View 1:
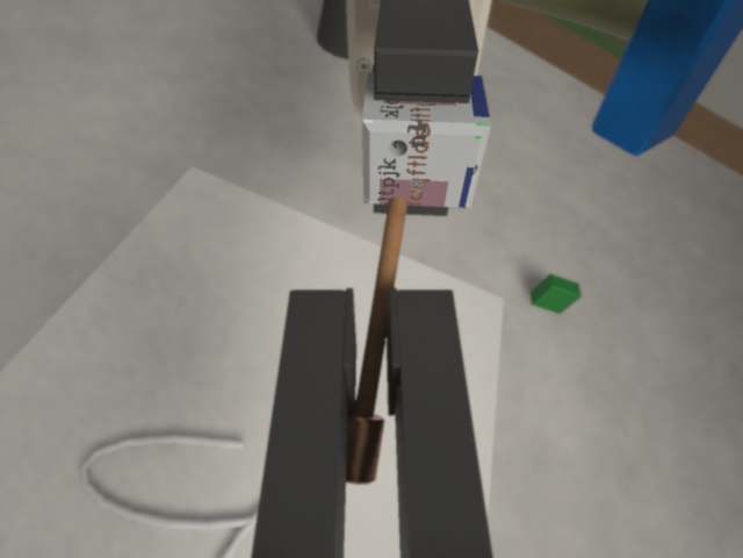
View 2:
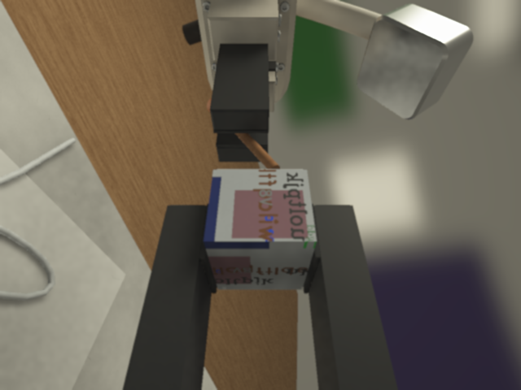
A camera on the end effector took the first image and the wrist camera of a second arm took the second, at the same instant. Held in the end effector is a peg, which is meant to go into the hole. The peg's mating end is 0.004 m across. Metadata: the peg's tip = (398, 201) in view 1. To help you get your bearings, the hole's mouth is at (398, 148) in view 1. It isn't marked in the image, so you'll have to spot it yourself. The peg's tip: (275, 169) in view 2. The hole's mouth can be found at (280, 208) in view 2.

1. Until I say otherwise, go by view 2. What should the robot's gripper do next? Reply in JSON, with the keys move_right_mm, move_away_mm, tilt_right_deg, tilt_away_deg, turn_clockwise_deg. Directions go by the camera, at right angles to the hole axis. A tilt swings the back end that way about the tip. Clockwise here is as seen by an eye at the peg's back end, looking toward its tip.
{"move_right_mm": 1.0, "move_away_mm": 0.6, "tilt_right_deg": 30, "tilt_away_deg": -4, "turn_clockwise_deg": 0}
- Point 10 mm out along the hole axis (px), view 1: (397, 175)
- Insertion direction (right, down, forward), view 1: [0.07, -0.79, 0.61]
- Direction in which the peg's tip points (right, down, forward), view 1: [0.16, -0.98, 0.14]
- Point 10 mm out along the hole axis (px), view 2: (279, 185)
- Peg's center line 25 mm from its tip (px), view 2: (243, 136)
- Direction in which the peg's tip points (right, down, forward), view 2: [0.49, 0.61, -0.62]
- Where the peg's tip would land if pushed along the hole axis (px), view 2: (277, 207)
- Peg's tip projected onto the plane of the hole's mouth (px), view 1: (400, 152)
